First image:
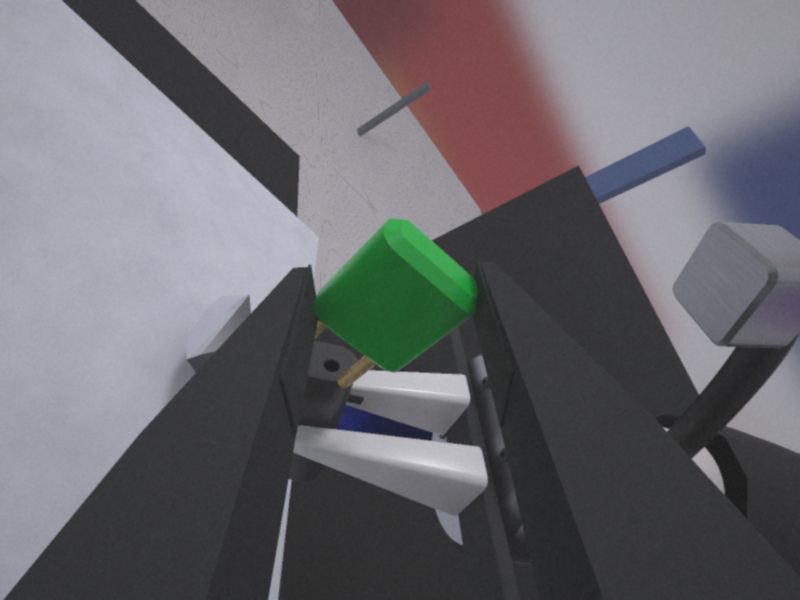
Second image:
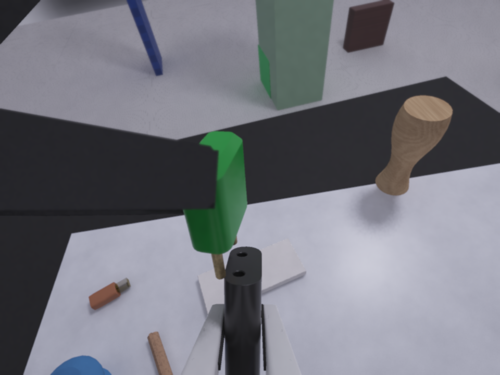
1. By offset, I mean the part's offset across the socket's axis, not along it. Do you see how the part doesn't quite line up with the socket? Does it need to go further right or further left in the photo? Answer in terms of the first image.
It needs to go further left.

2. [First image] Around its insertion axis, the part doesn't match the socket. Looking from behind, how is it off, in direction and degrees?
Clockwise by 11°

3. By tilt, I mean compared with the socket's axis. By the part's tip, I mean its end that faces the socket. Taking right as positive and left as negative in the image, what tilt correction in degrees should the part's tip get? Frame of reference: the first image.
24°

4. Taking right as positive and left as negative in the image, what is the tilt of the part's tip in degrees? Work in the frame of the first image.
-24°

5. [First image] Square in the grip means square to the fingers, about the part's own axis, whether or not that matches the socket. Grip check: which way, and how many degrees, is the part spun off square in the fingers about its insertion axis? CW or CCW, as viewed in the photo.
CW 13°

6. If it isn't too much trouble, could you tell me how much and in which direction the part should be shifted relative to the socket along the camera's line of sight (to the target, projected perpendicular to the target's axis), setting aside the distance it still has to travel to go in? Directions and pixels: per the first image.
5 mm away from the camera

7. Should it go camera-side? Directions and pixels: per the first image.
No.
